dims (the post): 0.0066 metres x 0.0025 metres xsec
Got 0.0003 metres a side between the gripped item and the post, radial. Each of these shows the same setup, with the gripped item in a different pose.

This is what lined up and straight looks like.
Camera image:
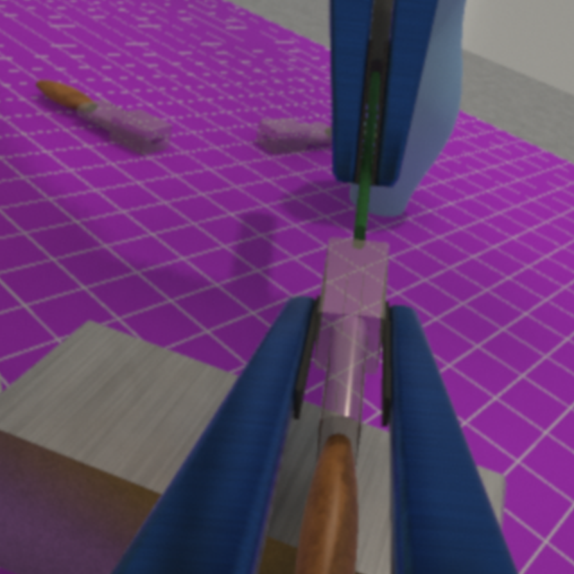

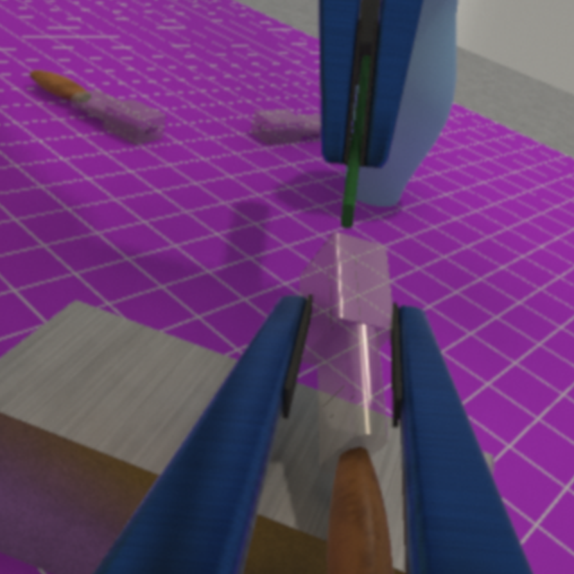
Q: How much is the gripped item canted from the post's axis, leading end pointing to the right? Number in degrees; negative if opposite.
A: -8
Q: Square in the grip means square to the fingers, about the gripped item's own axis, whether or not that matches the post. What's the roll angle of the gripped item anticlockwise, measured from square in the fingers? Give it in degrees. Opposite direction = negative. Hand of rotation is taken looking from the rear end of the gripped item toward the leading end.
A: -25
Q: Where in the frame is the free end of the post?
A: [347, 216]
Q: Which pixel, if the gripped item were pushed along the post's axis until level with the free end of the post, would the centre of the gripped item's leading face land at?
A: [346, 223]

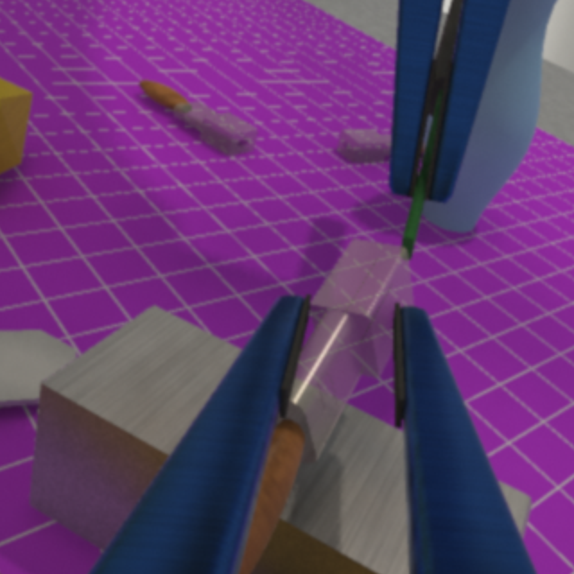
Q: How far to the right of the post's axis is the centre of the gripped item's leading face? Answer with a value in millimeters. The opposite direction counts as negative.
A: -3.2
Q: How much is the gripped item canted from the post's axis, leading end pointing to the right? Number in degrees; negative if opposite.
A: 11
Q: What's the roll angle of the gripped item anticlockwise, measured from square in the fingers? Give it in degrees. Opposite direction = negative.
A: 13
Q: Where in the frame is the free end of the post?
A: [406, 249]
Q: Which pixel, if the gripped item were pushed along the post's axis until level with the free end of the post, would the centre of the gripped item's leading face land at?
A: [395, 231]

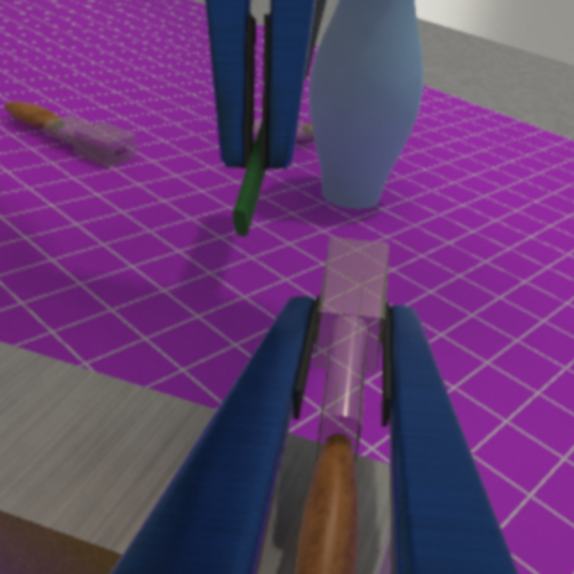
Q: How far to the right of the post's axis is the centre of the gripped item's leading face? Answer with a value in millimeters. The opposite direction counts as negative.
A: 22.9
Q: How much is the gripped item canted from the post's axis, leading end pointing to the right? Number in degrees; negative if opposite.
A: 0
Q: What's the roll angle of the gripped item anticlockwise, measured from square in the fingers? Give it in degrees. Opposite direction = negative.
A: -1
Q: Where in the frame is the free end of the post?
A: [240, 223]
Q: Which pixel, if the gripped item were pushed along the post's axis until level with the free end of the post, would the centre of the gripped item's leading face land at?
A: [357, 259]

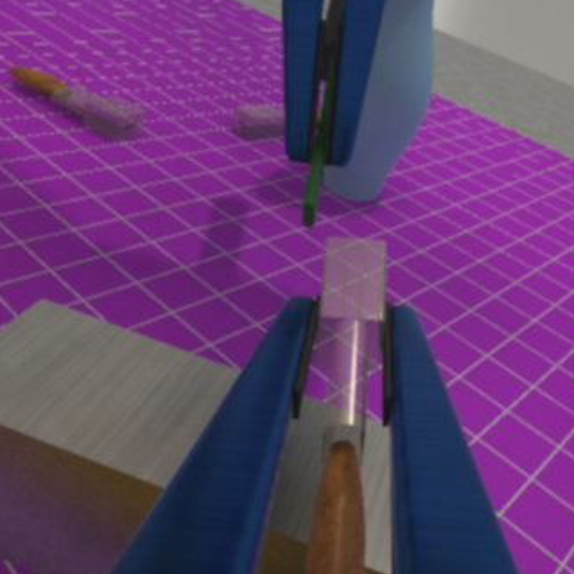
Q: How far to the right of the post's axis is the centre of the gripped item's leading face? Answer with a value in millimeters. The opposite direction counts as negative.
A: 10.2
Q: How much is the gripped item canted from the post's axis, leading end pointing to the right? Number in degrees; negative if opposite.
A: -2
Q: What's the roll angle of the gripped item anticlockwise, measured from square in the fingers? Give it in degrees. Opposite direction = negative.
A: 0
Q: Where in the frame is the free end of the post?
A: [308, 215]
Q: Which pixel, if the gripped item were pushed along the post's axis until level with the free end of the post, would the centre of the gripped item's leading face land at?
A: [358, 221]
